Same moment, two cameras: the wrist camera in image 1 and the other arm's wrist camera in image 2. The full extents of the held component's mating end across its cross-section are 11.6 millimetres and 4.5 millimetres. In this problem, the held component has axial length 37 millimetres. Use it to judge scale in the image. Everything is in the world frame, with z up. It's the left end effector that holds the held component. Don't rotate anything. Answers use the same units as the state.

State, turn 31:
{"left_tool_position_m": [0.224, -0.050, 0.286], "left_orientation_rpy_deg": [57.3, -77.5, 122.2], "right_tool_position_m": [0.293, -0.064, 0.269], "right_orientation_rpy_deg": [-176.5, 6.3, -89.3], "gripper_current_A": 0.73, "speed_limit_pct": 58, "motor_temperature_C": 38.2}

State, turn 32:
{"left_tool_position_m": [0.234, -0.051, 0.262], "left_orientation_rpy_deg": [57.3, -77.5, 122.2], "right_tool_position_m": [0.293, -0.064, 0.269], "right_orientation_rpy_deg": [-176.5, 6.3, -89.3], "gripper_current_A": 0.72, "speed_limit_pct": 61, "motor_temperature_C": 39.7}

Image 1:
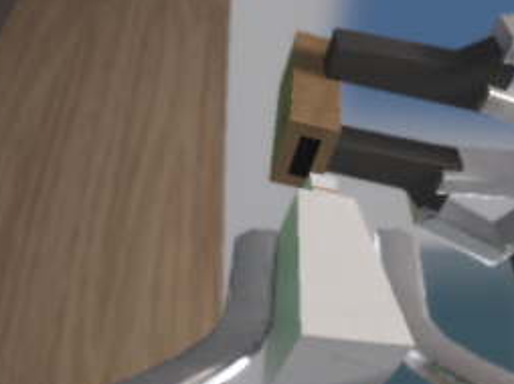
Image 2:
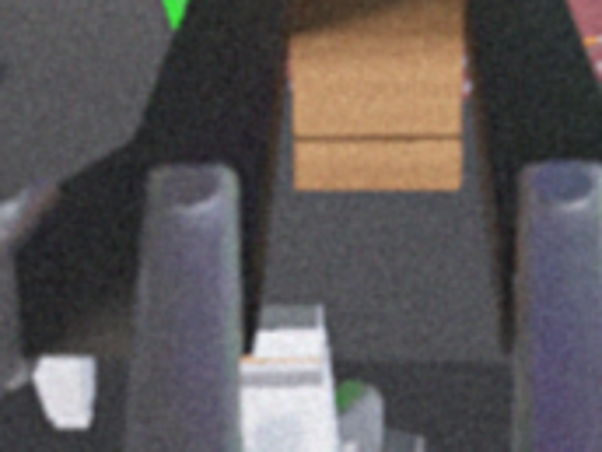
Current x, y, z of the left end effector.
[0.234, -0.051, 0.262]

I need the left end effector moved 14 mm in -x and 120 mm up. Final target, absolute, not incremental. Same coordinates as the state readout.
[0.220, -0.051, 0.382]
